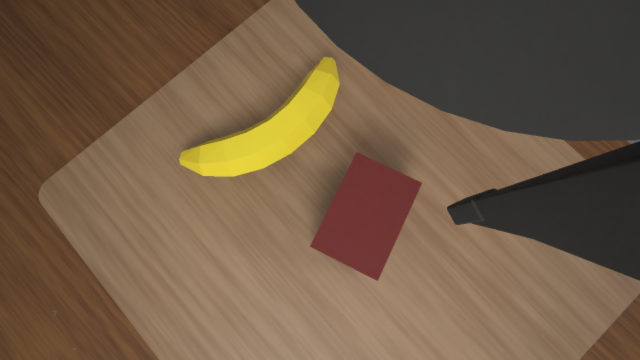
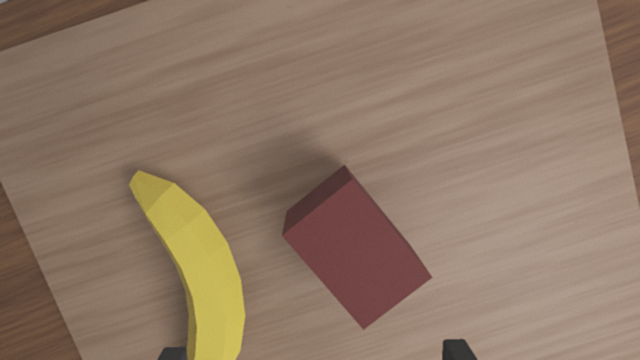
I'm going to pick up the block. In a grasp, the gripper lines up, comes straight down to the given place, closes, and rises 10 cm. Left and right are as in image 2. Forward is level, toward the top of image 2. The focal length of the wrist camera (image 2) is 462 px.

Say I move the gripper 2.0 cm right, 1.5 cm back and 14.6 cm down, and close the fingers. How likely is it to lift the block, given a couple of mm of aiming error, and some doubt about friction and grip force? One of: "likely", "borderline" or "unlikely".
borderline

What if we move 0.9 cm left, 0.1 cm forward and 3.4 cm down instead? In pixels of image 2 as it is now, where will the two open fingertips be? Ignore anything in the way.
[188, 300] and [389, 295]

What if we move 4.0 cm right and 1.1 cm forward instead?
[333, 320] and [587, 313]

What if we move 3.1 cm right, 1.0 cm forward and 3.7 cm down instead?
[301, 271] and [499, 266]
